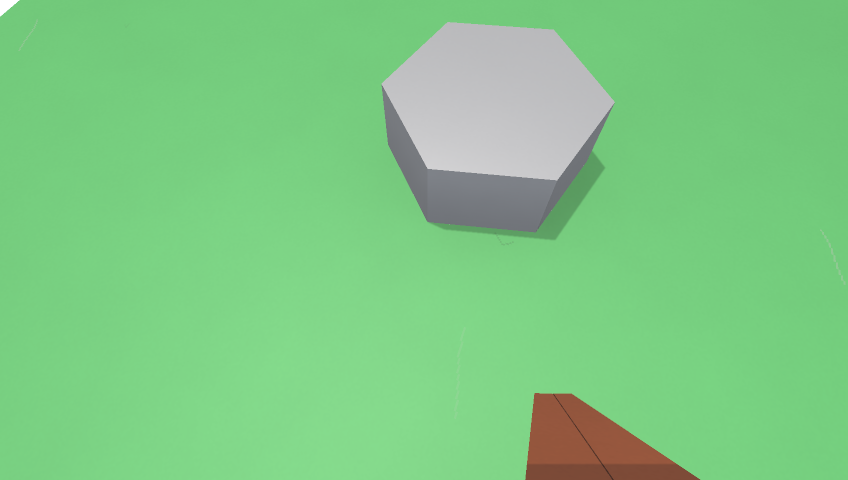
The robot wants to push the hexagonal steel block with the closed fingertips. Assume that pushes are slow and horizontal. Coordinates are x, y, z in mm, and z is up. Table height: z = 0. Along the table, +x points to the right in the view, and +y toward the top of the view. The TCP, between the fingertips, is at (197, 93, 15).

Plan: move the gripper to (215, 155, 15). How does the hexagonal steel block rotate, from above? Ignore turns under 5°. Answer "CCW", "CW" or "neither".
CCW

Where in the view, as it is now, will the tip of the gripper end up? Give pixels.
(590, 143)

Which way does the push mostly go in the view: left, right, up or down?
up
